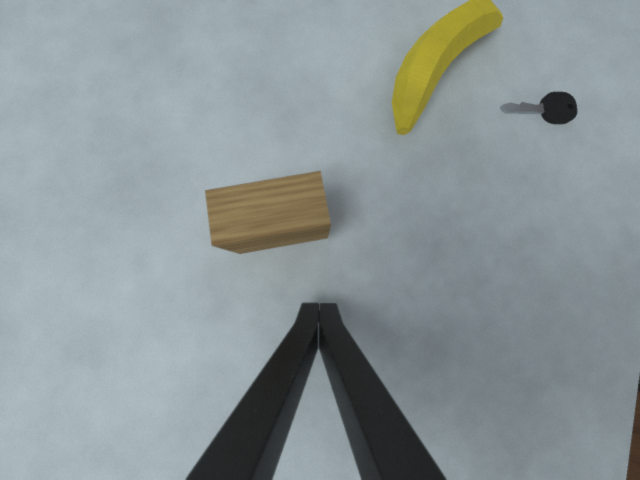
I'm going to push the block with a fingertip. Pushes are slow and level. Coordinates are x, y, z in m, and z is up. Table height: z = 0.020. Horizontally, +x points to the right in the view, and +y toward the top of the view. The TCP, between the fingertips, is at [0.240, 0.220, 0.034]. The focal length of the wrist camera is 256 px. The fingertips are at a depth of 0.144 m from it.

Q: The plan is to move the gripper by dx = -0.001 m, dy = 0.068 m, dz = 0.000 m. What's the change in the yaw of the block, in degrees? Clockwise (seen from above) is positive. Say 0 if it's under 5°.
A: -46

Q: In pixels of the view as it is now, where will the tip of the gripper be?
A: [317, 197]

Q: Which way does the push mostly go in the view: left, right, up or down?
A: up

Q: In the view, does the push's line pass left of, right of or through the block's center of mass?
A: Right of it

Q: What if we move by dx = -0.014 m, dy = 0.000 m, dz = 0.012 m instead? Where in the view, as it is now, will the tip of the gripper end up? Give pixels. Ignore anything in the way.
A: [292, 318]

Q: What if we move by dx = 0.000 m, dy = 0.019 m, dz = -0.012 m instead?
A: [319, 281]
